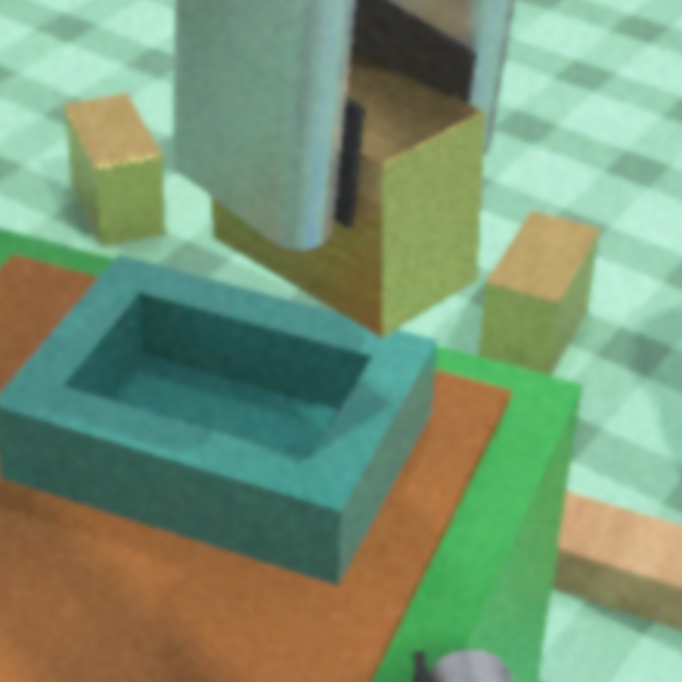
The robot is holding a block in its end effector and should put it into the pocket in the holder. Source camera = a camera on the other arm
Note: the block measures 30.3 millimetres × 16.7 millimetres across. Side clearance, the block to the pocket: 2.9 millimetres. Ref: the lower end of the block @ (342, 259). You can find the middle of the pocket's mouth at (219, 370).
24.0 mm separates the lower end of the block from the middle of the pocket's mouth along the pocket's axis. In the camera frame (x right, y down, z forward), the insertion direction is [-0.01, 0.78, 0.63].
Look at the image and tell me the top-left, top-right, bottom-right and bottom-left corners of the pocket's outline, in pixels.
(139, 291), (373, 356), (310, 459), (62, 386)
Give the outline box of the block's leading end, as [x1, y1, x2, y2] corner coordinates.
[212, 189, 478, 339]
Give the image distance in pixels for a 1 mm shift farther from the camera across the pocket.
4.8
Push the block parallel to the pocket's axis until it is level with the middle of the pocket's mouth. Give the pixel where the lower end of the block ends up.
(338, 403)
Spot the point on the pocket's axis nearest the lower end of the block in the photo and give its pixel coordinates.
(216, 227)
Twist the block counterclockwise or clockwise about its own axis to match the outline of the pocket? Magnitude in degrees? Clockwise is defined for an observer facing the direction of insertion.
Counterclockwise, 24 degrees
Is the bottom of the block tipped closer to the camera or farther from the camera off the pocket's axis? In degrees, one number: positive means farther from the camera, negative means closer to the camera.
-3
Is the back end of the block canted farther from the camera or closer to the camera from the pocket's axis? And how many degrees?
Farther, 3 degrees
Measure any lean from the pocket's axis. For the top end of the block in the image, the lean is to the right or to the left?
left
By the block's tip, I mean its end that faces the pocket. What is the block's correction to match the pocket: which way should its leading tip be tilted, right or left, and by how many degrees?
Left, 2 degrees
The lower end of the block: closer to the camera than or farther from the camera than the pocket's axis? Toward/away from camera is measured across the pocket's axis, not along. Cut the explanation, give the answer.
Closer
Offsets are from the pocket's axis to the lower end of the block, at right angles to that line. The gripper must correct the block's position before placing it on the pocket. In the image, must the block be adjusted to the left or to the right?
To the left
